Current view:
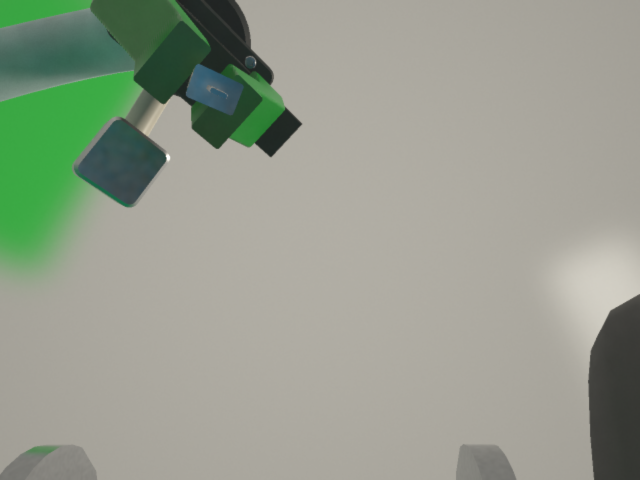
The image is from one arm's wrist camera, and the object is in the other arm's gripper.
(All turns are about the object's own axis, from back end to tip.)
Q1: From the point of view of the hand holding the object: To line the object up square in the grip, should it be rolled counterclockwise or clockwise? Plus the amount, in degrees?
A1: counterclockwise, 19°
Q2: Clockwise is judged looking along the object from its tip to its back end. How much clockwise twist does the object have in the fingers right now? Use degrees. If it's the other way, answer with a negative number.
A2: -19
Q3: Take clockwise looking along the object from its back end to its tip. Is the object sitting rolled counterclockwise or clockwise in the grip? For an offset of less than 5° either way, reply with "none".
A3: clockwise
